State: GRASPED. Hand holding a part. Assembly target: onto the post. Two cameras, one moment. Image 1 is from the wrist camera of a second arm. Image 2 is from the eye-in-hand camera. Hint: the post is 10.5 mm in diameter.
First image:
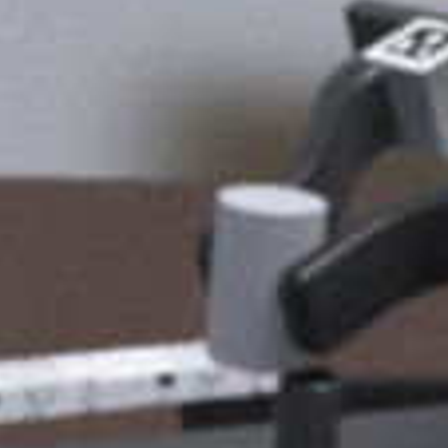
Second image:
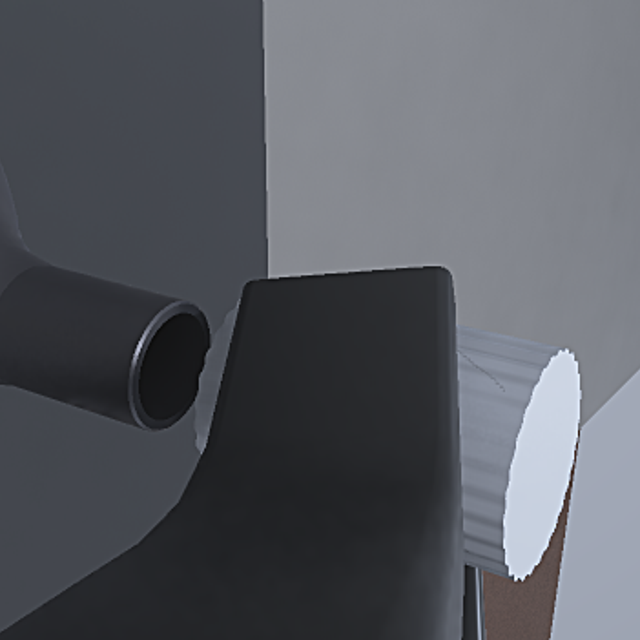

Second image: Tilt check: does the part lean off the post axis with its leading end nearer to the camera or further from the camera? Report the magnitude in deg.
1° further
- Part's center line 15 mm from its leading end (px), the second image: (414, 426)
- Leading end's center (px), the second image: (254, 382)

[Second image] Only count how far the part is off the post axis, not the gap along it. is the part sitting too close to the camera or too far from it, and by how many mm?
too far from the camera, 8.8 mm
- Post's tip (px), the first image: (311, 375)
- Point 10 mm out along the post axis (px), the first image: (316, 315)
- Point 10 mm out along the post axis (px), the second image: (282, 398)
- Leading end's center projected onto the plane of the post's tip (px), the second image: (230, 375)

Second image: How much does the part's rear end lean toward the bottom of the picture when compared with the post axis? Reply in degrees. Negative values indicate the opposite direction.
-1
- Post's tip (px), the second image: (173, 366)
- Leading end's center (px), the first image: (257, 354)
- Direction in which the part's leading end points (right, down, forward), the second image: [-0.87, -0.14, 0.47]
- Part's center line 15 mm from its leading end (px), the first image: (266, 265)
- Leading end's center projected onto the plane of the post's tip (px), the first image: (256, 369)

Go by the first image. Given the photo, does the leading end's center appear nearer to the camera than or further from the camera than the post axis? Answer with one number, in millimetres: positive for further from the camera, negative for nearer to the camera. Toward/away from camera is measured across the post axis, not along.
0.7

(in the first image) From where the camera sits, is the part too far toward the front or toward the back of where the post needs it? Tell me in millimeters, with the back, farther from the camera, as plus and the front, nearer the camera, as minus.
+0.7 mm
